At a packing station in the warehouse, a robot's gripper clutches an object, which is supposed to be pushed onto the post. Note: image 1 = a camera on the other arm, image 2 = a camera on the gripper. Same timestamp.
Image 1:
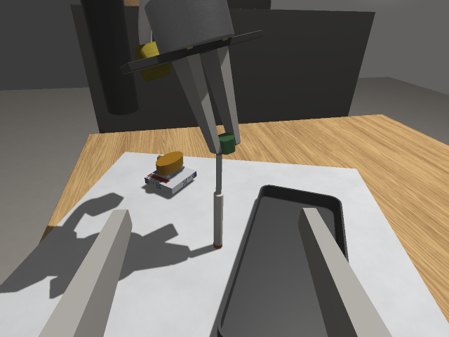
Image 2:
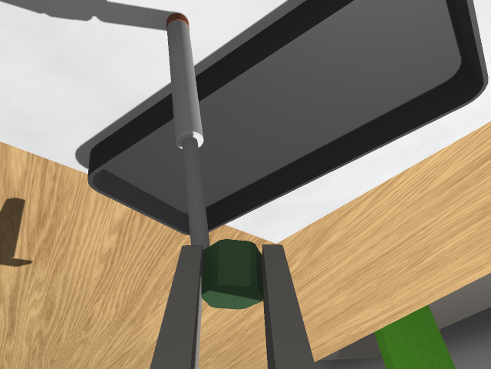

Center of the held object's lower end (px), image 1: x=226, y=150
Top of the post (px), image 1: x=219, y=154
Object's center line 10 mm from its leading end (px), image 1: x=225, y=140
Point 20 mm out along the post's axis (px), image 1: x=219, y=134
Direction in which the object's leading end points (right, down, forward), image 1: [0.11, 0.83, 0.55]
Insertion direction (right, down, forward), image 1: [-0.02, 0.86, 0.51]
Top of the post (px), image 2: x=201, y=253
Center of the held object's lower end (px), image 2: x=232, y=253
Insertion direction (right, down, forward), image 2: [-0.16, -0.80, 0.58]
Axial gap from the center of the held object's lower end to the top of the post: 1.3 mm
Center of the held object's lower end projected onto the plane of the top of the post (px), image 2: x=231, y=249
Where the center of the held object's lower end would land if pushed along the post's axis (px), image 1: x=226, y=151

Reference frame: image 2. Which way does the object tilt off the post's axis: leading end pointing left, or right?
Right

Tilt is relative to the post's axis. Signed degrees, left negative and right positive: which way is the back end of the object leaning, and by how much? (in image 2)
-8°
